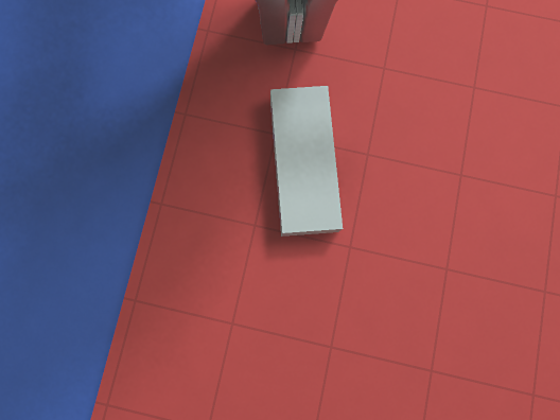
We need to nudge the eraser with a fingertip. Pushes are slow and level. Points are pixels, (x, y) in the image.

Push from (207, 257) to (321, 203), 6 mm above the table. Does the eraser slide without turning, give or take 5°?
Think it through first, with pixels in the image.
In the image, it goes mostly right.
The center of mass is at (304, 160).
The push's line passes below the center of mass.
Pushing right, below the center of mass, turns it counterclockwise.
Answer: No
